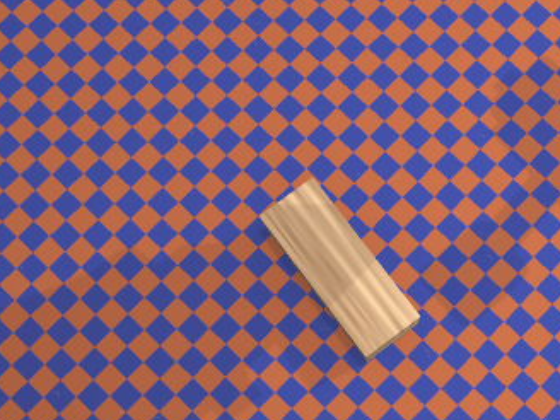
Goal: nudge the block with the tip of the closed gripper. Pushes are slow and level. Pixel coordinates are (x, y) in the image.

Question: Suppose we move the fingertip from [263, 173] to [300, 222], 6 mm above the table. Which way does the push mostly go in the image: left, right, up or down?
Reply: down

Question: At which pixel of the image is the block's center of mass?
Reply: [340, 271]

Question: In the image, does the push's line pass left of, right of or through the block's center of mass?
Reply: Through it

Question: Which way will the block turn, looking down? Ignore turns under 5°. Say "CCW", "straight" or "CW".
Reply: straight
